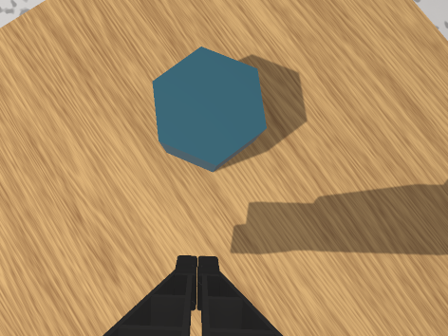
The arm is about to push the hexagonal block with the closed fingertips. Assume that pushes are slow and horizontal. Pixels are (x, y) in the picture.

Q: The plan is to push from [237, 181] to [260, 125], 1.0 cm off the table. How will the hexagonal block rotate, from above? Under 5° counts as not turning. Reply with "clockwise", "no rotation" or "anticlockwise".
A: anticlockwise
